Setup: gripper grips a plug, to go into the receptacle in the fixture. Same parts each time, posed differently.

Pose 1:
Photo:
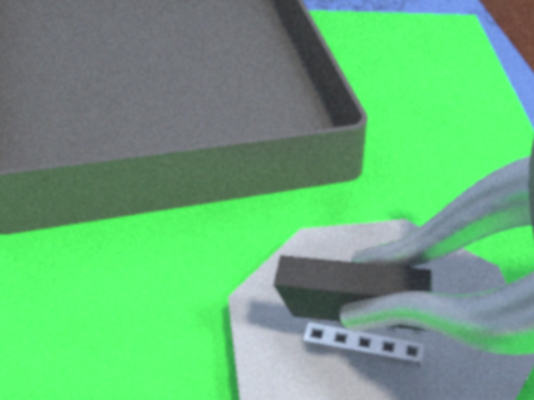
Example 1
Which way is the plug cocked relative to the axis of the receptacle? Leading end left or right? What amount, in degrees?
Right, 9°

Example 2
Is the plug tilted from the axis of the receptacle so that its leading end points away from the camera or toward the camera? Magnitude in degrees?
Away, 18°

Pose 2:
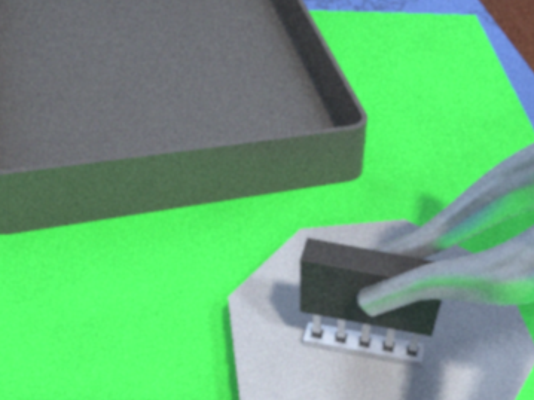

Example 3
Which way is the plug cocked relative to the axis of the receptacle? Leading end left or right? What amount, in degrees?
0°

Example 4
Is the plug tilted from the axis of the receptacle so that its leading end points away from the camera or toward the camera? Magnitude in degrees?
0°

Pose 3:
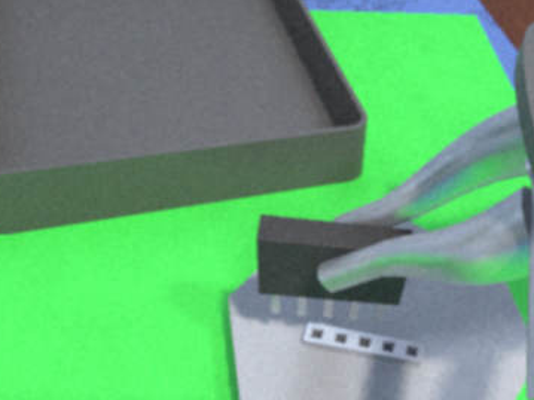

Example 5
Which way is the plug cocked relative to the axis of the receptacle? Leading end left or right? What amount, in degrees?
Left, 2°

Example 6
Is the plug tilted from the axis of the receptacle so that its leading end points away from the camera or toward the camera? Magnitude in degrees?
Away, 2°

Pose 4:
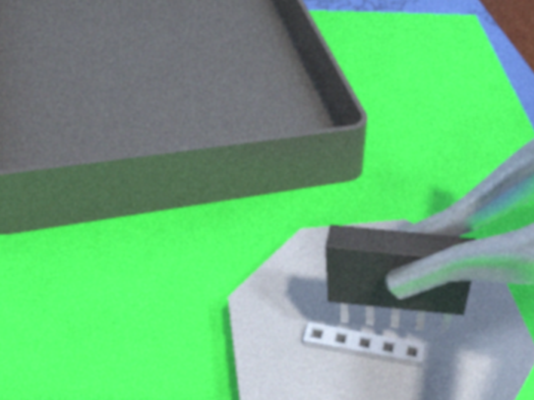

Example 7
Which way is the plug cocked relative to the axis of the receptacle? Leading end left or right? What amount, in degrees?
Right, 4°

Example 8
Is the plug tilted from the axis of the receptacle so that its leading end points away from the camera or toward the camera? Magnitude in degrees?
0°

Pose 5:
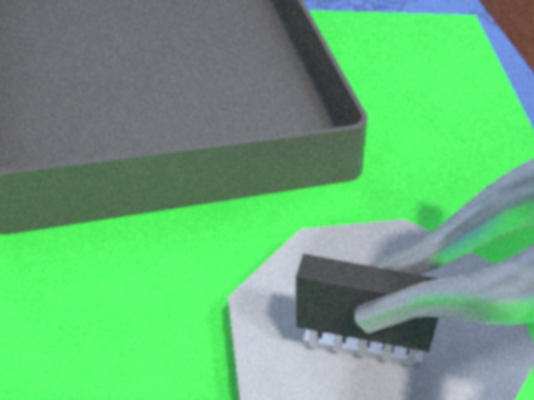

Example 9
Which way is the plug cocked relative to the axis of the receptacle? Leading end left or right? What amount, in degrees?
0°

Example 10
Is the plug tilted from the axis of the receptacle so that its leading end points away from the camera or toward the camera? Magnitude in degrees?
0°

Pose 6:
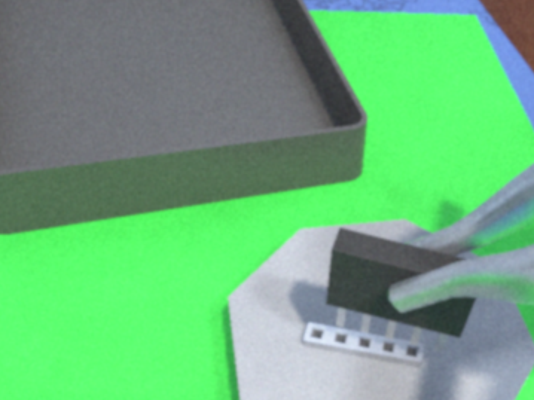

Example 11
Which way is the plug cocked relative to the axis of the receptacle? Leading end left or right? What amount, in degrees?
Left, 2°

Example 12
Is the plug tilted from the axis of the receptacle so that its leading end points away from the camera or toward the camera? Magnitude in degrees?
0°

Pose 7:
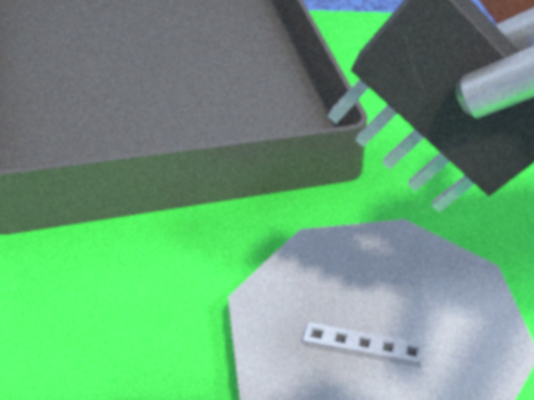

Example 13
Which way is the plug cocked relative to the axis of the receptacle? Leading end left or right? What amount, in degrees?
Left, 34°

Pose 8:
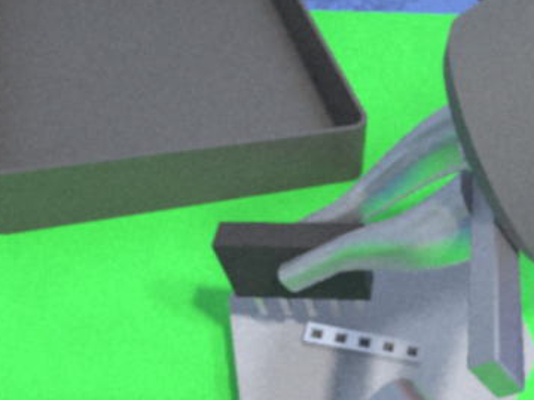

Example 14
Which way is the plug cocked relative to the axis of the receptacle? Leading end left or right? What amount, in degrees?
Right, 11°

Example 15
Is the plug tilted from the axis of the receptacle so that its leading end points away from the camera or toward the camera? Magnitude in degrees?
Away, 3°
